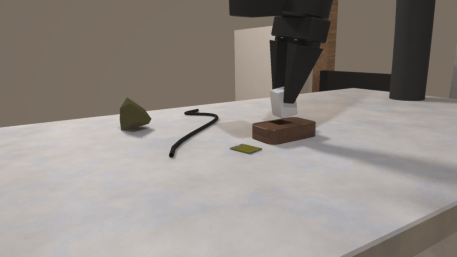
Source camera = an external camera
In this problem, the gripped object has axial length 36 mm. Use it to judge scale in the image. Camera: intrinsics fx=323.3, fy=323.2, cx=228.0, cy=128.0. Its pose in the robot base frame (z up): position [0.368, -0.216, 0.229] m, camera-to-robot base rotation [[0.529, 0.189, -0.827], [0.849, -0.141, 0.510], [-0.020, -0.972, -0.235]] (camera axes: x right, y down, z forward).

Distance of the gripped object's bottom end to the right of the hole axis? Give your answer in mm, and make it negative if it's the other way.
6.2
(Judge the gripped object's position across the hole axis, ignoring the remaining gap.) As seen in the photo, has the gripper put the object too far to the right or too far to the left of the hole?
It has put it too far to the right.
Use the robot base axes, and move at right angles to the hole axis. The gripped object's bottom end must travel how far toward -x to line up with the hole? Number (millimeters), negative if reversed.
8.9
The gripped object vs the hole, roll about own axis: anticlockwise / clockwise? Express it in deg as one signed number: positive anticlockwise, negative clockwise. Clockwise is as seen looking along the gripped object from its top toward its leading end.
-11
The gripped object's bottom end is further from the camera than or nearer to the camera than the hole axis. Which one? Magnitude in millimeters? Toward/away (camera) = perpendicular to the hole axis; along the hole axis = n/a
Hard to tell from this view: probably between 15.0 mm nearer and 12.0 mm further. I'd look again from closer, or from another side.
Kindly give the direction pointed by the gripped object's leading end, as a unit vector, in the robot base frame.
[0.00, 0.18, -0.98]
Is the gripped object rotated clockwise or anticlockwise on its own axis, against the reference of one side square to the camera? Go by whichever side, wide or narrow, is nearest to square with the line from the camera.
Anticlockwise
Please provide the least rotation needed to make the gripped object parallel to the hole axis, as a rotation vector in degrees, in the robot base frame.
[-10, 0, 0]
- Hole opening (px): (280, 122)
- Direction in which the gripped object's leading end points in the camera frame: [0.17, 0.93, 0.32]
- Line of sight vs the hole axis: 77°
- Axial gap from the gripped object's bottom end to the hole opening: 12.3 mm
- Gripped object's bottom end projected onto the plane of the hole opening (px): (284, 123)
